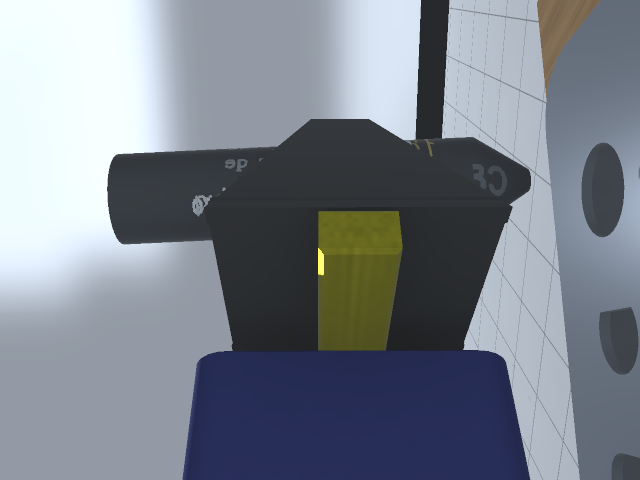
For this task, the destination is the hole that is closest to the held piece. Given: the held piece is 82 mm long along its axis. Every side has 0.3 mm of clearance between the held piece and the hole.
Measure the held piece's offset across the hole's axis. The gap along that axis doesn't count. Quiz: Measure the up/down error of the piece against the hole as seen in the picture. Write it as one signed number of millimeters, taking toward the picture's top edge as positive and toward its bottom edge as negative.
+2.3 mm

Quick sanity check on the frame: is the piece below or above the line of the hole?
Above

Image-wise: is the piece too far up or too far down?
Too far up

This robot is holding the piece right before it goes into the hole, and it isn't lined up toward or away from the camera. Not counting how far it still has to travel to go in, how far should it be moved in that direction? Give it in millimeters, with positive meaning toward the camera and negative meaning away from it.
+1.6 mm

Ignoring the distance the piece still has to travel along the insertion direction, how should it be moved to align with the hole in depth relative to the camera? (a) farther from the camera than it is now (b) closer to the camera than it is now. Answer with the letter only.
b

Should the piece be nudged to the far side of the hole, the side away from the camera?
No

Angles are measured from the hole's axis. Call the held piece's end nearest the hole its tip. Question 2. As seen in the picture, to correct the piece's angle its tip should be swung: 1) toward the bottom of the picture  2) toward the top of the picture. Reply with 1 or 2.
1

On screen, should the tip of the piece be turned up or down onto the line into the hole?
down
